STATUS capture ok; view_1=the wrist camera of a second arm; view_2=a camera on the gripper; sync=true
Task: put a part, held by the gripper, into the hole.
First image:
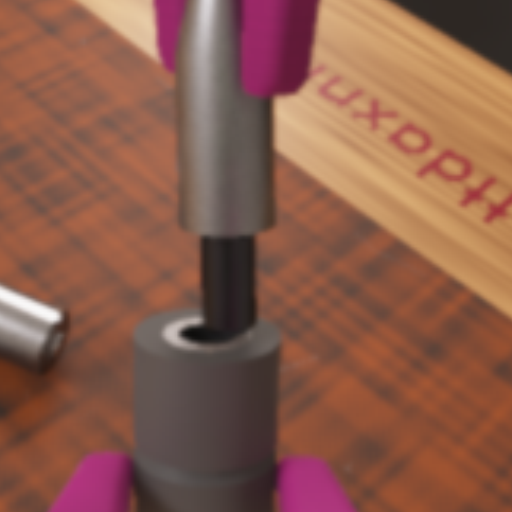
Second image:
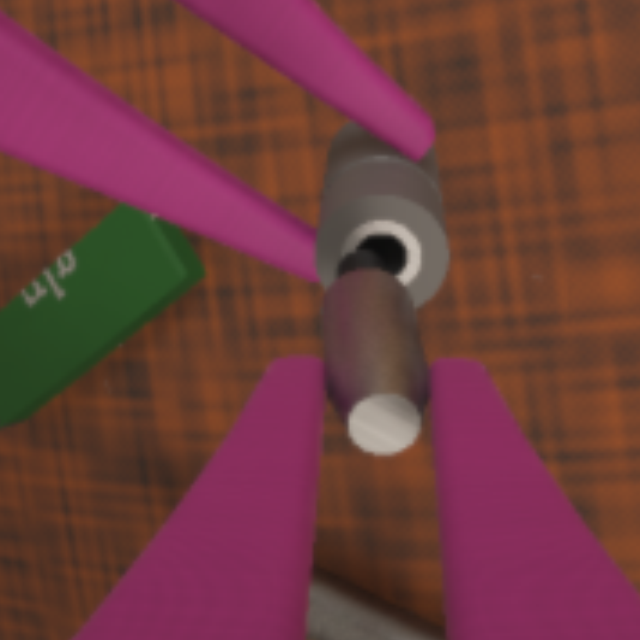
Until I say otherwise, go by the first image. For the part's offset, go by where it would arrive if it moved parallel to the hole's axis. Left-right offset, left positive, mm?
-2.2 mm
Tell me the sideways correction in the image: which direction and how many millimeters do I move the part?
Left, 2.2 mm
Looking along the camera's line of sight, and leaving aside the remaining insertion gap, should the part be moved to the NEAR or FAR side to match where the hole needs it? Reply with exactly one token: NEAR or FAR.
FAR
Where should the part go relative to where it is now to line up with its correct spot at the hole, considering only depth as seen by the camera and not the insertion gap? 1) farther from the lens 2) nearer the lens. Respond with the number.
1
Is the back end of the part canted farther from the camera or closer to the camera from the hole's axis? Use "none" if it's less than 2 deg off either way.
Farther
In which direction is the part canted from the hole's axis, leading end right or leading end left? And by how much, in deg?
2.3 deg right
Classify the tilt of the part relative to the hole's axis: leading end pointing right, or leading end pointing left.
Right
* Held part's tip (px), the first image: (229, 330)
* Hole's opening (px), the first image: (207, 334)
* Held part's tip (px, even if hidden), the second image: (361, 269)
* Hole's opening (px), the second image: (381, 256)
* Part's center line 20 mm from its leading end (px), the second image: (372, 348)
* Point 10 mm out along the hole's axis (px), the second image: (381, 292)
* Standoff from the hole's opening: 1.0 mm
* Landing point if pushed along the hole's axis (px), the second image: (361, 266)
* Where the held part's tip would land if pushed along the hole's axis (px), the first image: (229, 339)
